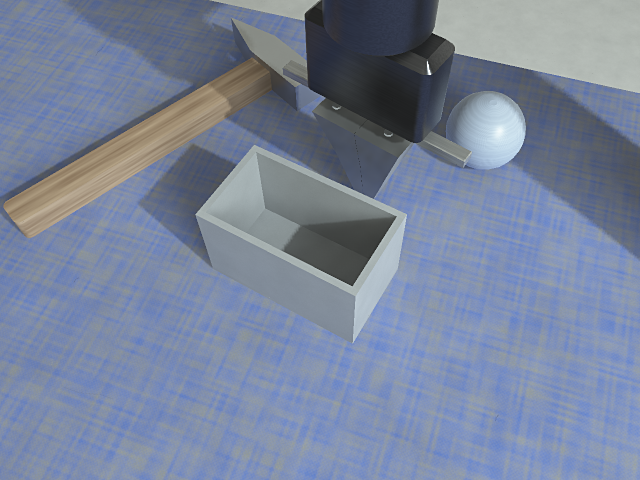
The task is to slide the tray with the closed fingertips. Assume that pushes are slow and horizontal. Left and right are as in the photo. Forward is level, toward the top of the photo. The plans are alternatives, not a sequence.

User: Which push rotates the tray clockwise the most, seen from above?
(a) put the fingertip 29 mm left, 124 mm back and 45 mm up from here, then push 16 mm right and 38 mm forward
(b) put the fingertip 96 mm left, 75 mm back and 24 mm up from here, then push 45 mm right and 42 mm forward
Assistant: (b)
